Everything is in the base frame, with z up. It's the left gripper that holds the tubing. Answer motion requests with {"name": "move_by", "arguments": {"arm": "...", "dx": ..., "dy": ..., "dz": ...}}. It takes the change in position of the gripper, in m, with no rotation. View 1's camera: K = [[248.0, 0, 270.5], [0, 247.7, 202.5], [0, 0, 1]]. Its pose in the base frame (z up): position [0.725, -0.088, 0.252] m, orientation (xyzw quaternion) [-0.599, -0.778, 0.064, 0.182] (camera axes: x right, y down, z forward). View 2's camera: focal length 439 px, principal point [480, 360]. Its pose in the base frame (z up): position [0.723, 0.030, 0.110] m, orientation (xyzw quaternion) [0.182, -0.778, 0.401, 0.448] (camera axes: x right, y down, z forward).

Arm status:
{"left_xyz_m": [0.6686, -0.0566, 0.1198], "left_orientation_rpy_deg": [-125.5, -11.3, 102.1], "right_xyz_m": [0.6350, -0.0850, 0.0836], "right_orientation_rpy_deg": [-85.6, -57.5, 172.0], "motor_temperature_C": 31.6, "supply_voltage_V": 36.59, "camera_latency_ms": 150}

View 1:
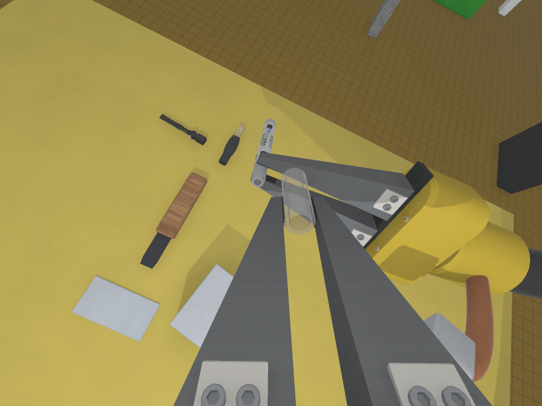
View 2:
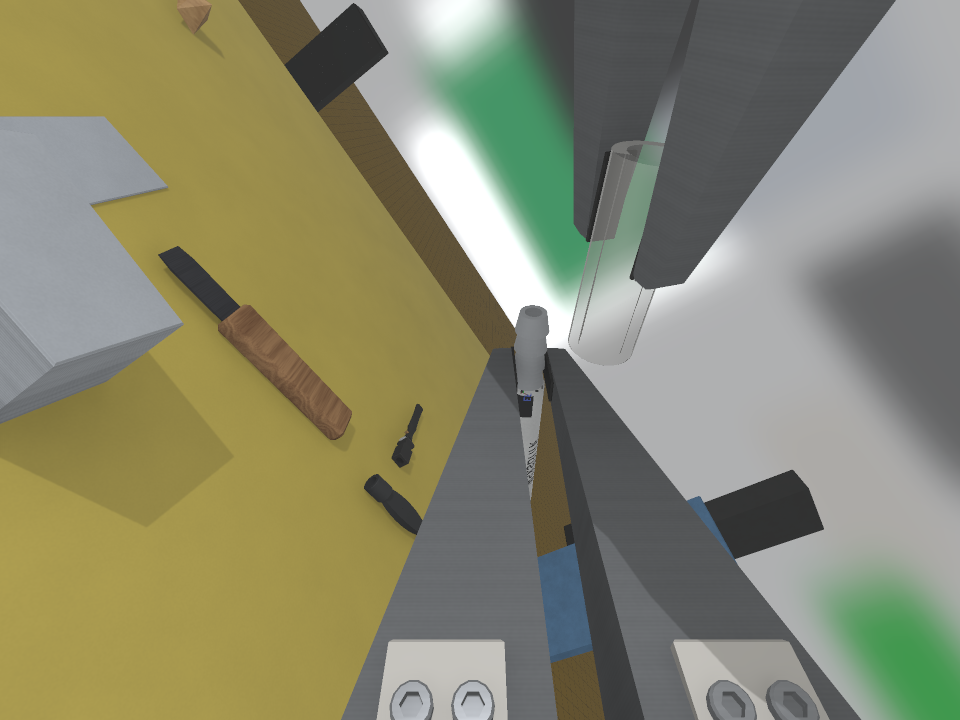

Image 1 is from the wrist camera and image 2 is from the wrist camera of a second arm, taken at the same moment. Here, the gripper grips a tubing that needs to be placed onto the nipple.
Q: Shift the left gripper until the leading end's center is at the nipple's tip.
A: {"name": "move_by", "arguments": {"arm": "left", "dx": 0.0043, "dy": -0.0220, "dz": -0.0127}}

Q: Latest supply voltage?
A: 36.59 V
